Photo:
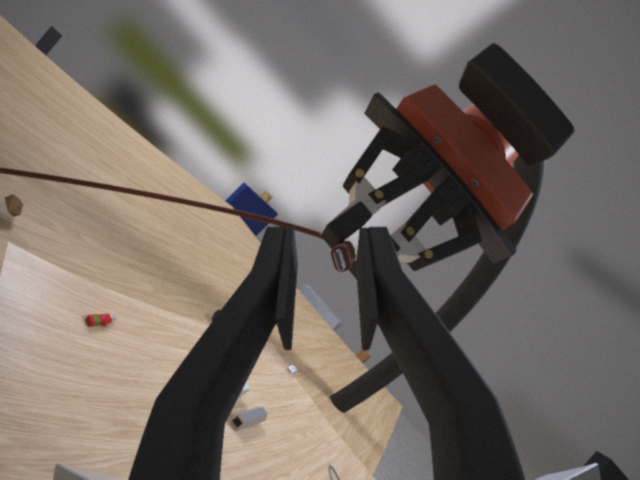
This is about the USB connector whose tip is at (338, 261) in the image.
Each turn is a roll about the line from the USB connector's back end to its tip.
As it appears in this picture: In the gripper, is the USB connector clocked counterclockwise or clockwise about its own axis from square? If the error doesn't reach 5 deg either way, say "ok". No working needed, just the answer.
Clockwise

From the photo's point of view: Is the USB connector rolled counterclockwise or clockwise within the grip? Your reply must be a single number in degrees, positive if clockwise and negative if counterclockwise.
24
